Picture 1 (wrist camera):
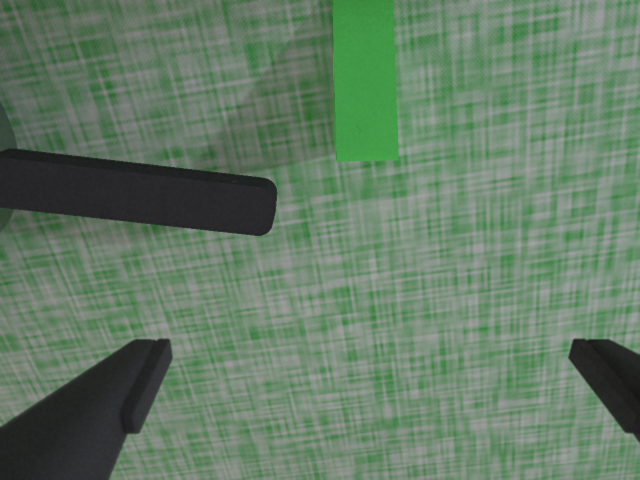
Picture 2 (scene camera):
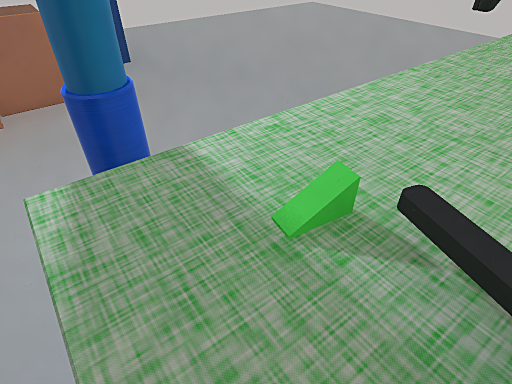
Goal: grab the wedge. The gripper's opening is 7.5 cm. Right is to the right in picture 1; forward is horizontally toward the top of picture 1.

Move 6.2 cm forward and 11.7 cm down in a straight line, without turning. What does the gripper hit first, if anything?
Nothing
